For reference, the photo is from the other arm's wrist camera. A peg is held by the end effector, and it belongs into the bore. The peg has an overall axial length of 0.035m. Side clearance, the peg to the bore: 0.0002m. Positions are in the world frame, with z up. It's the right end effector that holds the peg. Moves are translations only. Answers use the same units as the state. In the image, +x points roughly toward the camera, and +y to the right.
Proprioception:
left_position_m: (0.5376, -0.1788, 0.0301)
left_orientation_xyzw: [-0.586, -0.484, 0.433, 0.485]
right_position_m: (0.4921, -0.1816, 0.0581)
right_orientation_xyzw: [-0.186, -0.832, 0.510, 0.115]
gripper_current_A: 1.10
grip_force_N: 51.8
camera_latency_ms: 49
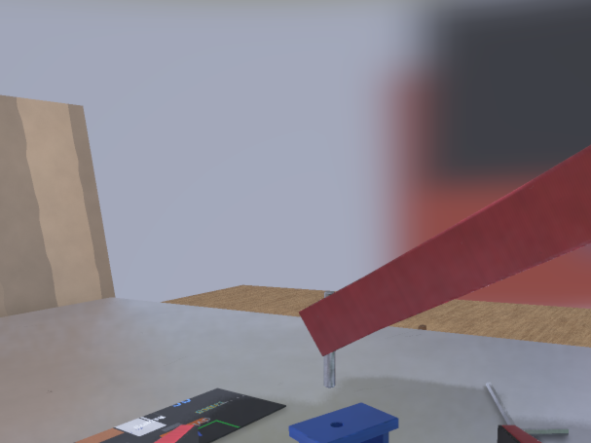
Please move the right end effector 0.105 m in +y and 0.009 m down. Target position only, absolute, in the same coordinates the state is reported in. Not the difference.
(0.4921, -0.0766, 0.0491)
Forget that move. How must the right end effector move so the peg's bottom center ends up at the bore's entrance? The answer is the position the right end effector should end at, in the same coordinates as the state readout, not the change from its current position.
(0.4940, -0.1797, 0.0432)
